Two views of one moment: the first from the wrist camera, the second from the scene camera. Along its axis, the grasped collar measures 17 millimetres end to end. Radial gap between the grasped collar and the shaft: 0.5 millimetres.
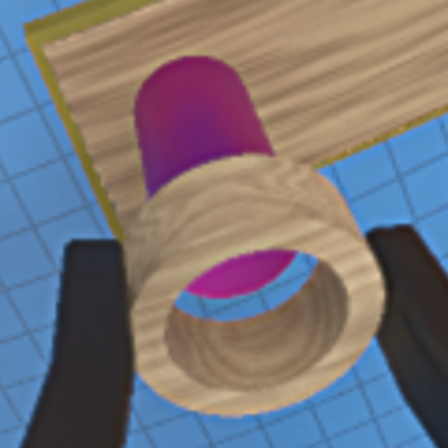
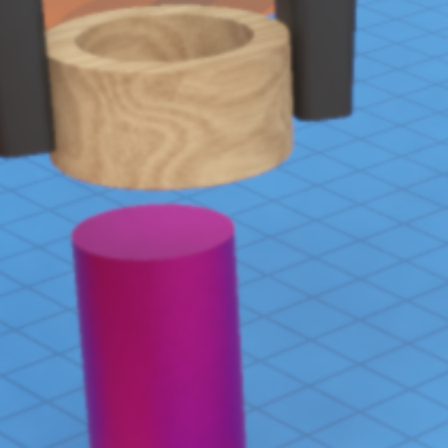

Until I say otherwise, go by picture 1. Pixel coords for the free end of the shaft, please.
(230, 241)

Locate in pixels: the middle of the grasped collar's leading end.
(238, 255)

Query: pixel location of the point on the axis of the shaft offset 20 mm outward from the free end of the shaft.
(251, 311)

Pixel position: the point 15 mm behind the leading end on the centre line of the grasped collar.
(255, 313)

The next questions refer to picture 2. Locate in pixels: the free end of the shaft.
(153, 230)

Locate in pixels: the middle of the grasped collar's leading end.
(172, 151)

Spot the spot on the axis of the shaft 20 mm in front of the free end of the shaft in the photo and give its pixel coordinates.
(144, 106)

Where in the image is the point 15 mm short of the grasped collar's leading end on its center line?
(165, 53)

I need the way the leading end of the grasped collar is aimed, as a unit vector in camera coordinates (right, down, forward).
[0.00, 0.91, 0.42]

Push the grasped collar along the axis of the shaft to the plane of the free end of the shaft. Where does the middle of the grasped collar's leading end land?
(178, 244)

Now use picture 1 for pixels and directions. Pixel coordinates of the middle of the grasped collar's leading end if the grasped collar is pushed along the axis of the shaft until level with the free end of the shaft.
(223, 205)

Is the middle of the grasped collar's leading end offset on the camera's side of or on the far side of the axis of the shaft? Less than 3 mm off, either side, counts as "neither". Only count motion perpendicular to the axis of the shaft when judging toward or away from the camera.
Camera's side

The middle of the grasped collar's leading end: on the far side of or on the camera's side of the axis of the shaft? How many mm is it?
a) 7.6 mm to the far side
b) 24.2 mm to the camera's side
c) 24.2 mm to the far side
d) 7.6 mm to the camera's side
d

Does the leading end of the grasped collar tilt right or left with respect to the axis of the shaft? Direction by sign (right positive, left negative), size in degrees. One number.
0.0

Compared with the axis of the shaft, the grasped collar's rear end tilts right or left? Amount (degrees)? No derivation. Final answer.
0.0 degrees
